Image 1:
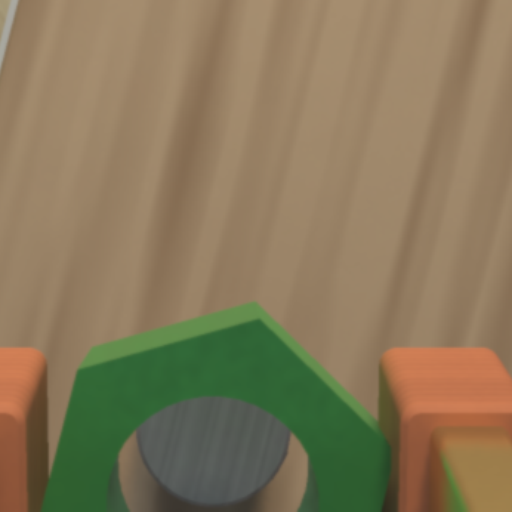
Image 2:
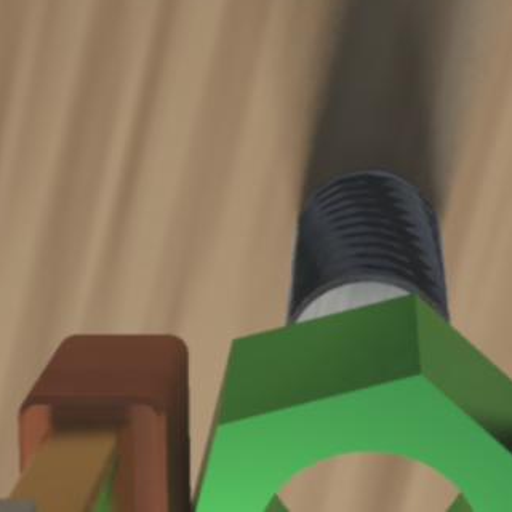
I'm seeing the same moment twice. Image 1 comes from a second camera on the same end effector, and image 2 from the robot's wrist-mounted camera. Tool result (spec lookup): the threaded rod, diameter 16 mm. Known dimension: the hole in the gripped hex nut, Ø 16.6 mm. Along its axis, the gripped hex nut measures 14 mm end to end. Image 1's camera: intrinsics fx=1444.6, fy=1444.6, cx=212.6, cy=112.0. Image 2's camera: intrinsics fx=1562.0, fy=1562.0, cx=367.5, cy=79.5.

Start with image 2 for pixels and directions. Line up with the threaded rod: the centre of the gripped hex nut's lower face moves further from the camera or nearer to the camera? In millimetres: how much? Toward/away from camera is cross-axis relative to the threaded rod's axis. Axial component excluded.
0.1 mm nearer
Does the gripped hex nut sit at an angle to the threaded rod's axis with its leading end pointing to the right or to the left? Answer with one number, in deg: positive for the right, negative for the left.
-0.2
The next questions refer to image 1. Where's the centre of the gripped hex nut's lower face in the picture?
[213, 465]
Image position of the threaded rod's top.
[213, 429]
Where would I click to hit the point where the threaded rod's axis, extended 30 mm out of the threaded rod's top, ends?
[213, 503]
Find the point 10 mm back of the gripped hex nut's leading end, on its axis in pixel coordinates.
[212, 492]
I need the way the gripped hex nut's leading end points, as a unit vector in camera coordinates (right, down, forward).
[0.00, 0.03, 1.00]
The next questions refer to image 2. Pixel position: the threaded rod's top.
[367, 355]
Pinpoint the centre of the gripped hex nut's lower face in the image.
[367, 453]
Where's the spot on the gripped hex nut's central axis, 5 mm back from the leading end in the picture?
[367, 487]
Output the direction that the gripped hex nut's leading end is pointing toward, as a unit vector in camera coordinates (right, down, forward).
[0.00, -0.30, 0.95]
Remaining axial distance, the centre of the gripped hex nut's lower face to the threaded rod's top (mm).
16.8 mm
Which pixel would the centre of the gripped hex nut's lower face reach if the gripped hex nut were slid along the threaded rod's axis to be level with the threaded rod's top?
[367, 356]
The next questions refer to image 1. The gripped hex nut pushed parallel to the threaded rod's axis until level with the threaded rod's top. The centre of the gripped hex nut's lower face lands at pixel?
[213, 428]
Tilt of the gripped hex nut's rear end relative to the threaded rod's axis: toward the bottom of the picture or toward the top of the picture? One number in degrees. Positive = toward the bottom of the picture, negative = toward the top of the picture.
0.0
